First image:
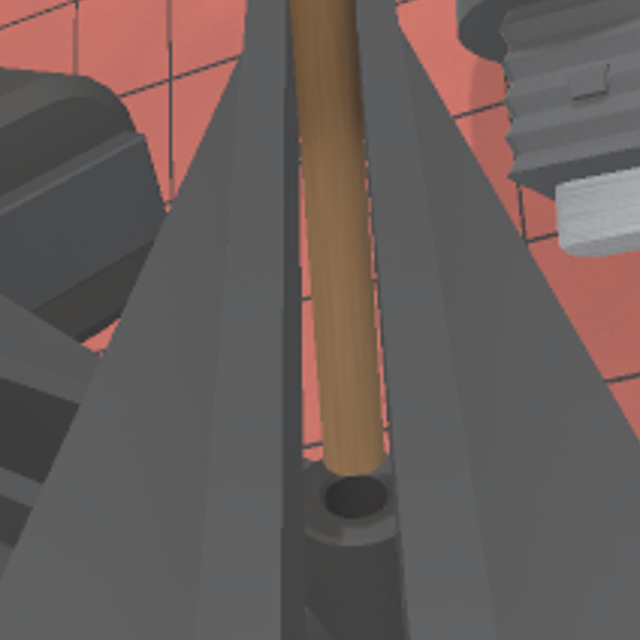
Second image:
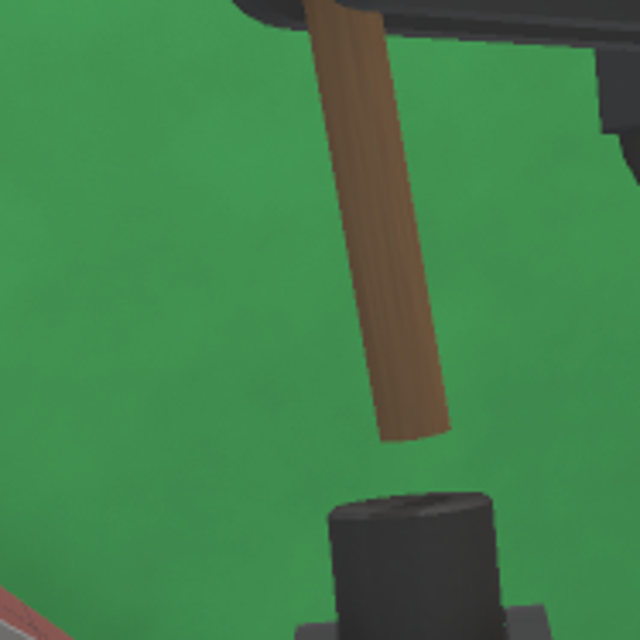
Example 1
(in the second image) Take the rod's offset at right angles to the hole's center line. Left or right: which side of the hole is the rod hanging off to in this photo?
right

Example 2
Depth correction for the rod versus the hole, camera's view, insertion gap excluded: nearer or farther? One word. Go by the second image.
nearer

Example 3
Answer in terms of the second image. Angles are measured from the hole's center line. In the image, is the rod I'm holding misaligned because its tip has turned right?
Yes

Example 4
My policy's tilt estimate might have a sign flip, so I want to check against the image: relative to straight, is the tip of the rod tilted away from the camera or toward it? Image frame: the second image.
The tip is tilted away from the camera.

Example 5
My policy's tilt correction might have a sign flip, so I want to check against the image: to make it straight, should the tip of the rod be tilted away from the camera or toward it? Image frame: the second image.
The tip should be tilted toward the camera.

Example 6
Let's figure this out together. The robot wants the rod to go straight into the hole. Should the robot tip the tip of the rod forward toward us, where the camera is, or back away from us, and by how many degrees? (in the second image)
Forward toward us, 4 degrees.
